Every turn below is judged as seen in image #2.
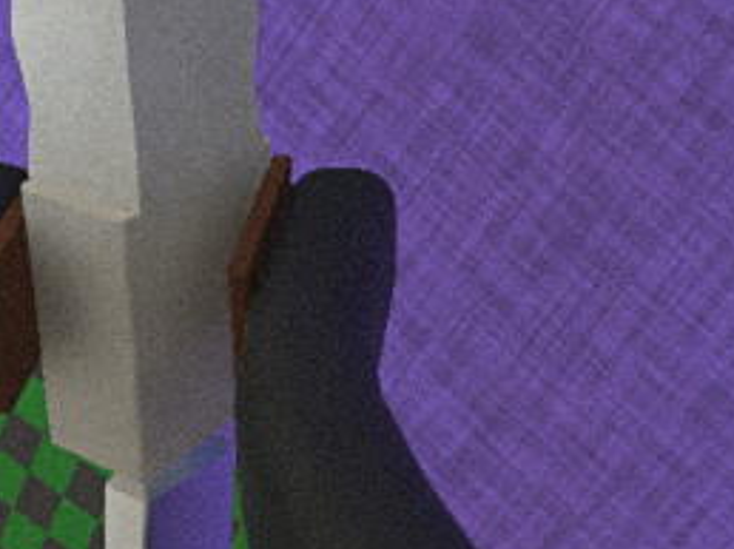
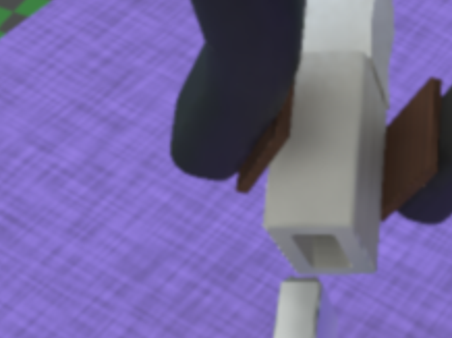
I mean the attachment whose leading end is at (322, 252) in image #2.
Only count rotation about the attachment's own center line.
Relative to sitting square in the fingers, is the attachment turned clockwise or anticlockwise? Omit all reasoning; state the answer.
Anticlockwise
